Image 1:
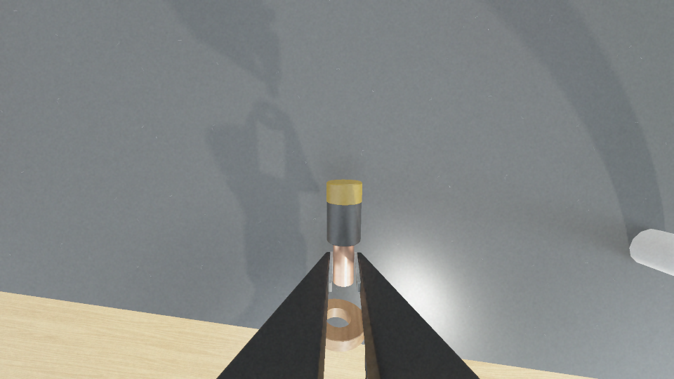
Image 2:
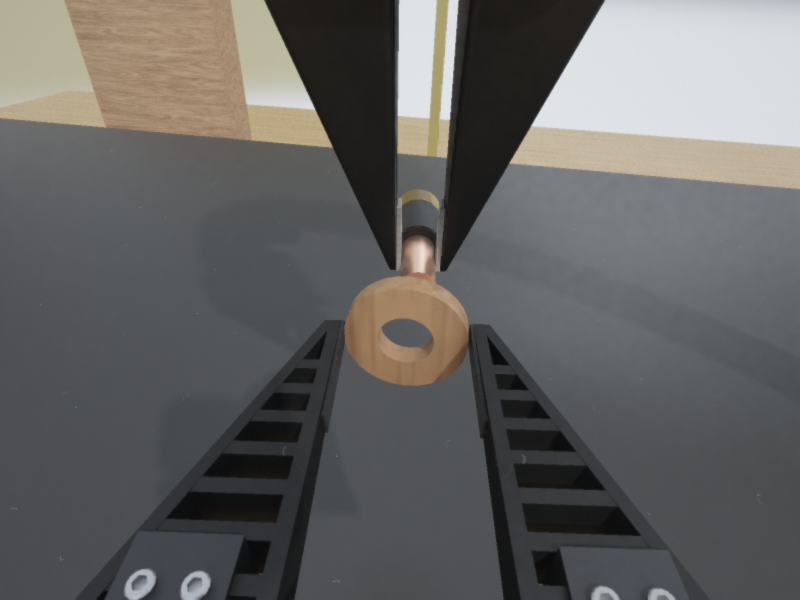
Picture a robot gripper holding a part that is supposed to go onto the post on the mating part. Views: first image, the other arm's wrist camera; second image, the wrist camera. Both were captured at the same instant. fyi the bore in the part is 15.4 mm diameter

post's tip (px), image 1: (343, 280)
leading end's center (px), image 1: (338, 317)
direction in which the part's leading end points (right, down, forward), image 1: [0.10, -0.98, -0.16]
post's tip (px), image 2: (418, 287)
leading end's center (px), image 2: (407, 326)
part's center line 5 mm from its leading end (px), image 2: (405, 338)
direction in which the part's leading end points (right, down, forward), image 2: [0.13, -0.58, 0.81]
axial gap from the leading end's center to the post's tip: 21.9 mm
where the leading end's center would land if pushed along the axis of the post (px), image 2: (409, 282)
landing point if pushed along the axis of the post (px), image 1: (338, 282)
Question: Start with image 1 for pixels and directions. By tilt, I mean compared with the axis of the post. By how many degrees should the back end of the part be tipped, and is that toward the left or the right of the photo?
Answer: 6°, toward the right.
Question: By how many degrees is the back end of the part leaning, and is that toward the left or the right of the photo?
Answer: 6°, toward the left.
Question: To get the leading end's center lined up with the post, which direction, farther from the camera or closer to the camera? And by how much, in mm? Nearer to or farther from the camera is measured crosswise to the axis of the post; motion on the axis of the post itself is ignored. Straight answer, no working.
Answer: 1.9 mm farther
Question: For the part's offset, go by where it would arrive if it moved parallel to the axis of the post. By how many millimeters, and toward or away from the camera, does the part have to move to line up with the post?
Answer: 1.9 mm away from the camera.
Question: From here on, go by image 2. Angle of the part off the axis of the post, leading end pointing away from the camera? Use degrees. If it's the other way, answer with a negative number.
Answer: 0
